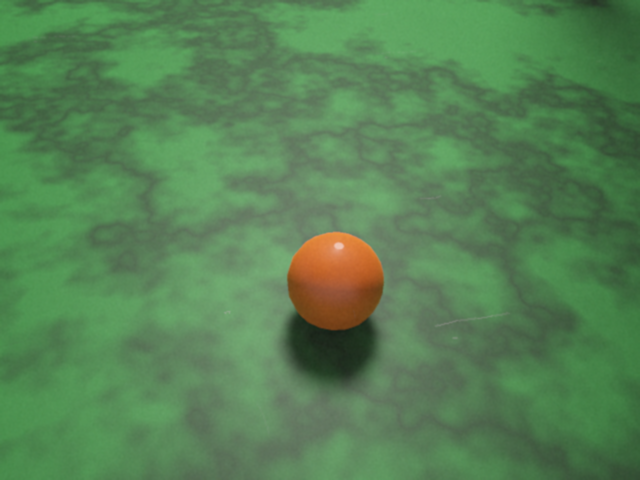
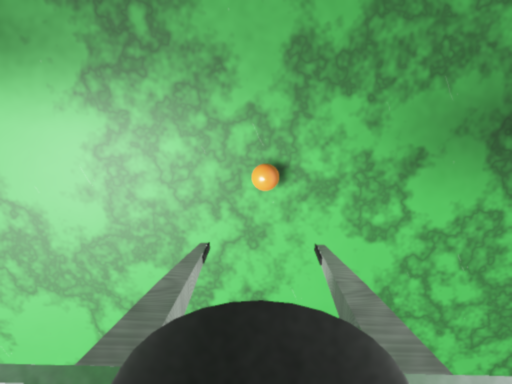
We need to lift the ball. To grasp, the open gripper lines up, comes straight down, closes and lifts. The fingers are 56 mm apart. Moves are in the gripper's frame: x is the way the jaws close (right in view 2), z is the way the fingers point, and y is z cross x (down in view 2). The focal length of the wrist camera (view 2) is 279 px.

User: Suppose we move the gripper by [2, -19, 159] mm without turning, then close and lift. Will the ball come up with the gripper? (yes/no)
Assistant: no

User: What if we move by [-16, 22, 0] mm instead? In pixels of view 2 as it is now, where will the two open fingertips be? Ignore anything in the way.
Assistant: [183, 280] and [283, 282]

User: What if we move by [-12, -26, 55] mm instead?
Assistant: [207, 178] and [286, 179]
